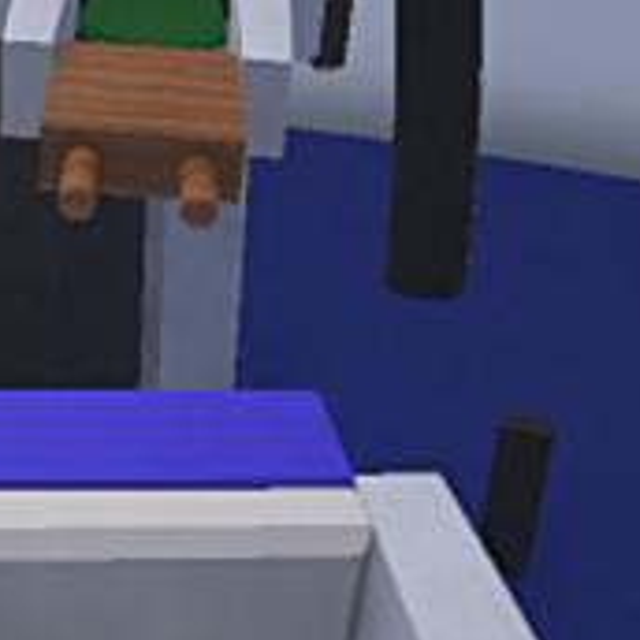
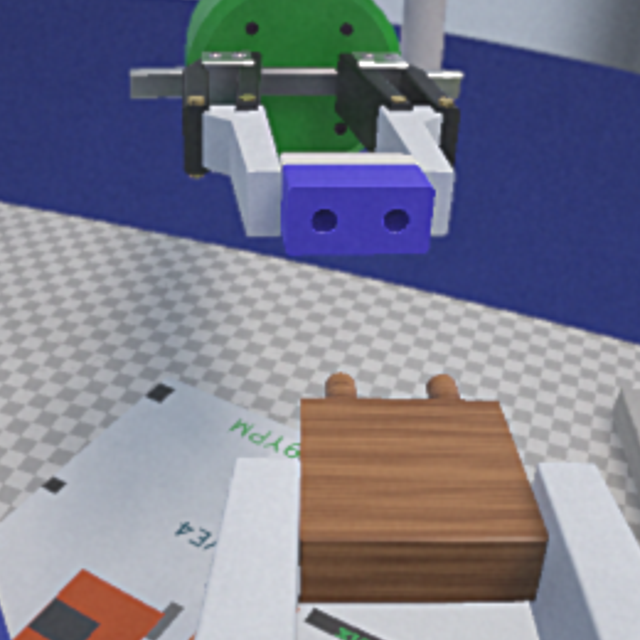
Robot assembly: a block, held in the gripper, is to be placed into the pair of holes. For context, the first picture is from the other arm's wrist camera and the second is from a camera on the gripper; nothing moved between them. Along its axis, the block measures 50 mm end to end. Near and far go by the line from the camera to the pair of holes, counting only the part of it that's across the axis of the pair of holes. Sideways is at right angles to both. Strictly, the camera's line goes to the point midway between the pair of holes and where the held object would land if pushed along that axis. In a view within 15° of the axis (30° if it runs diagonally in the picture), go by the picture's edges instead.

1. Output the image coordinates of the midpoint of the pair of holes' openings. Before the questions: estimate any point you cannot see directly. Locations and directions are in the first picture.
(135, 471)
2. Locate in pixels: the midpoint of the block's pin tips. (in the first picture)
(137, 209)
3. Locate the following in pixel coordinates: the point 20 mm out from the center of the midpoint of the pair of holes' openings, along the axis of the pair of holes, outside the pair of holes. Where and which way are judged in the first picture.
(118, 373)
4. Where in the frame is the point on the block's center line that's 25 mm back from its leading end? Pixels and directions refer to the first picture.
(142, 135)
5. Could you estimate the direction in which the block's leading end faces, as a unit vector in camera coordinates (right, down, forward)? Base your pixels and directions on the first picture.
[-0.13, 0.58, -0.80]
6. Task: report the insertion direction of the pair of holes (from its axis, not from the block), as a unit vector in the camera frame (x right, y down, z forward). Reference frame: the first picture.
[0.00, 0.48, -0.88]
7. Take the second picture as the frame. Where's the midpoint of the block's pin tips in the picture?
(390, 385)
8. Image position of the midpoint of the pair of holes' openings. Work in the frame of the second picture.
(360, 221)
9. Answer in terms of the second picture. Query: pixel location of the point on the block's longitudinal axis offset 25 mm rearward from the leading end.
(404, 464)
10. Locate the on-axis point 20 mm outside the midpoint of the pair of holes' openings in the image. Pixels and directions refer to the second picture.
(376, 259)
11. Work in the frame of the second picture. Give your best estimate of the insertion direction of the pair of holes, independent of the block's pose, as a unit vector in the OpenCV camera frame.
[-0.14, -0.60, 0.79]
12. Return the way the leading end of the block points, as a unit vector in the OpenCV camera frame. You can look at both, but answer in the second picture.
[-0.02, -0.50, 0.87]
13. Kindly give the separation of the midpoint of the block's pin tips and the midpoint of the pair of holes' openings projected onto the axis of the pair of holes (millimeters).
68.1
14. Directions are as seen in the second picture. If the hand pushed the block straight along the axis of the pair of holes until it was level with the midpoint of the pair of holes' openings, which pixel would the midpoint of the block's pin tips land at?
(331, 219)
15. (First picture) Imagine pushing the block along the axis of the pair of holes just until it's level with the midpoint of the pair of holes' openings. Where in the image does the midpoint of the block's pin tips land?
(207, 466)
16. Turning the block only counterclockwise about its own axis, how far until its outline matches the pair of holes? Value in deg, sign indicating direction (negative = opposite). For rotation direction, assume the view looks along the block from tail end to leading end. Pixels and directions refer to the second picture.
-1
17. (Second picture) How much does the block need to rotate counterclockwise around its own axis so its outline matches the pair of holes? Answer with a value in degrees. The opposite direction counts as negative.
-1
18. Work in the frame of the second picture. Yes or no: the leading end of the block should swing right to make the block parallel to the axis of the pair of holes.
no
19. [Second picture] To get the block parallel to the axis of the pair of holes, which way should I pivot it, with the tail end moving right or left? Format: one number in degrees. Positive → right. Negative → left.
4
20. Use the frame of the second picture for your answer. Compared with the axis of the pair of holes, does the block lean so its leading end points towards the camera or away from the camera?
away
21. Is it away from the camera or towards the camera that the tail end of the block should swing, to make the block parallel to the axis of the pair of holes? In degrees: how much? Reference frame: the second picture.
9 degrees away
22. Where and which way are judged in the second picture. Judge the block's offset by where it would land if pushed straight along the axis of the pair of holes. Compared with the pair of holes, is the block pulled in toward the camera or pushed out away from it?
Pulled in
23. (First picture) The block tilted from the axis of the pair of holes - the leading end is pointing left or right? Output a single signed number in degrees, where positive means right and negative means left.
-9
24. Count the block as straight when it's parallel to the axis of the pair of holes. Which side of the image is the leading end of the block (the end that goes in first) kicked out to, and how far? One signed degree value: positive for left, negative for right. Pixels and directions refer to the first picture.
9°
